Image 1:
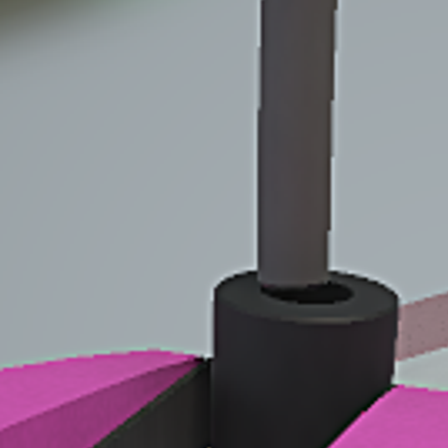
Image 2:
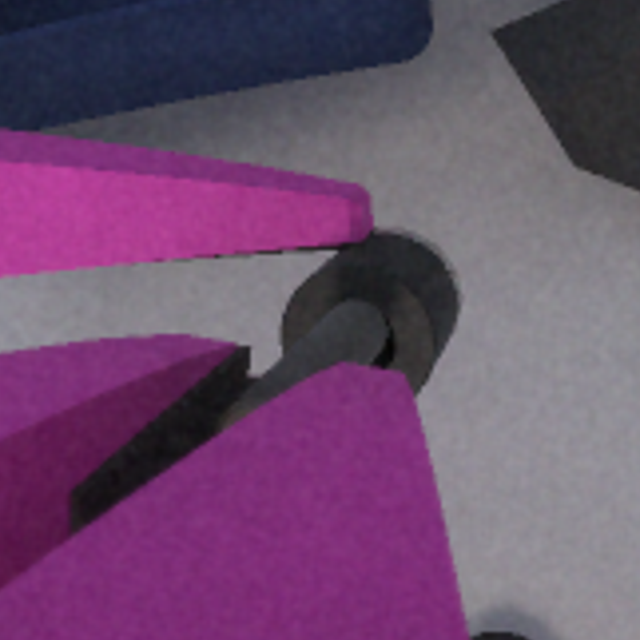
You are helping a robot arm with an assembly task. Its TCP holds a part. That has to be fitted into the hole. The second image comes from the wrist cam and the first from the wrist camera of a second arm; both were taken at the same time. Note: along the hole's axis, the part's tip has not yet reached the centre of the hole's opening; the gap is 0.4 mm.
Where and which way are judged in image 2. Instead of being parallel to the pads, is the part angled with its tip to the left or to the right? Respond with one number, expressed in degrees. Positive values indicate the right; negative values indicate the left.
-2
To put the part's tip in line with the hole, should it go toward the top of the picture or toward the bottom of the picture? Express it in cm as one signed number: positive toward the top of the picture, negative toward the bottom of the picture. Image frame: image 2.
-0.17
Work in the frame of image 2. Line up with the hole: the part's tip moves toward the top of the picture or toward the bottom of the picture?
down
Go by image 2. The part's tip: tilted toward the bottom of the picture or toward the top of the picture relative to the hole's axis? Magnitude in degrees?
down, 4 degrees
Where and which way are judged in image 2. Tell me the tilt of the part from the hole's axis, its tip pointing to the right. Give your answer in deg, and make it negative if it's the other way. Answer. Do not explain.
-3
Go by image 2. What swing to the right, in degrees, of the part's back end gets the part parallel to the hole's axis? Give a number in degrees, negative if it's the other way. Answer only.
-3
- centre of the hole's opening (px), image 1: [307, 290]
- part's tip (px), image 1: [293, 284]
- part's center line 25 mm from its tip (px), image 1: [297, 50]
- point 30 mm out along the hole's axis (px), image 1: [330, 8]
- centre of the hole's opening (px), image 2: [356, 342]
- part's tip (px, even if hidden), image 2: [356, 329]
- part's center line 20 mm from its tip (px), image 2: [324, 366]
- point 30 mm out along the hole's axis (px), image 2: [292, 424]
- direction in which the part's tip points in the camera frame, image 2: [0.06, -0.27, 0.96]
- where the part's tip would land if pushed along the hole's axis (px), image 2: [357, 328]
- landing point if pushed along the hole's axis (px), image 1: [292, 288]
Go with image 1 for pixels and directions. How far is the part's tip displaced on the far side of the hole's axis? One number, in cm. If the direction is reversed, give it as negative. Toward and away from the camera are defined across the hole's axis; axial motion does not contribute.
0.07
